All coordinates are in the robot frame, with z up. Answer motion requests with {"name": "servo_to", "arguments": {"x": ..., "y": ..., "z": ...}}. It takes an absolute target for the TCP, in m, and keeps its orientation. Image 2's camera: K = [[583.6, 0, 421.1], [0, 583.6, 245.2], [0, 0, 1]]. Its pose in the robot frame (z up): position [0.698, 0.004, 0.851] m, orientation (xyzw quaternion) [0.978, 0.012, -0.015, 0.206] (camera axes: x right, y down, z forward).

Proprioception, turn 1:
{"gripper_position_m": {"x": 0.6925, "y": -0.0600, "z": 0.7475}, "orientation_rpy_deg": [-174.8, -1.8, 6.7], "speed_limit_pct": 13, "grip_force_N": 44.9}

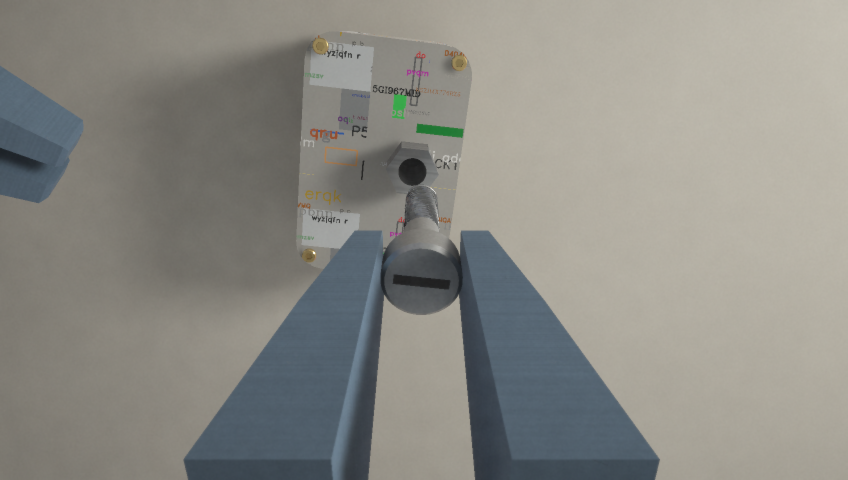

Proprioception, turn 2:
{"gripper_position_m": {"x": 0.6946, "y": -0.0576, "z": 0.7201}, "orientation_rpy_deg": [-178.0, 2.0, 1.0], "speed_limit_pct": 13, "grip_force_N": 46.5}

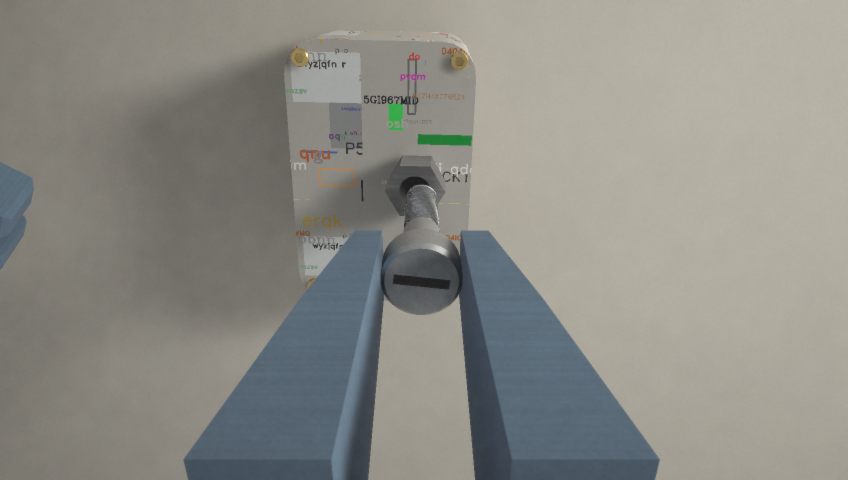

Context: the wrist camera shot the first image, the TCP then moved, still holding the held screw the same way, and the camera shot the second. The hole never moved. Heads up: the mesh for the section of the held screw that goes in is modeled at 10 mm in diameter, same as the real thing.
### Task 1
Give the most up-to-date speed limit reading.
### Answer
13%
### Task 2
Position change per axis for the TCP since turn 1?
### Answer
{"x": 0.0021, "y": 0.0024, "z": -0.0274}
